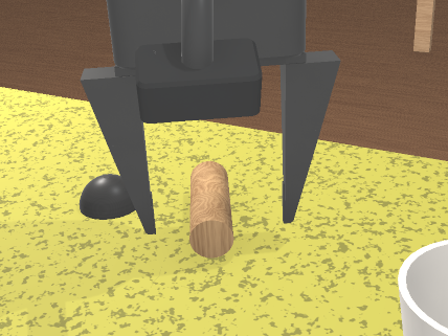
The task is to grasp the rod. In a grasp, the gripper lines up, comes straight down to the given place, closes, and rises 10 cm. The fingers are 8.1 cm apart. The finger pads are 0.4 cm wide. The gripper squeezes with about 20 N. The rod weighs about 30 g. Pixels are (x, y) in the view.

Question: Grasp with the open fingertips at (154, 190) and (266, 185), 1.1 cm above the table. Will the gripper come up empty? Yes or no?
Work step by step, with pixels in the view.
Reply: Way in: clear.
The fingers overlap it by 1.6 cm from their tips.
Width at the pads: 2.7 cm
Once gripped, the pads press on it head-on.
Weight: about 30 g
Center of mass: (210, 206), 3.2 cm horizontally from the middle of where it's gripped
The pads can hold that.
Answer: No
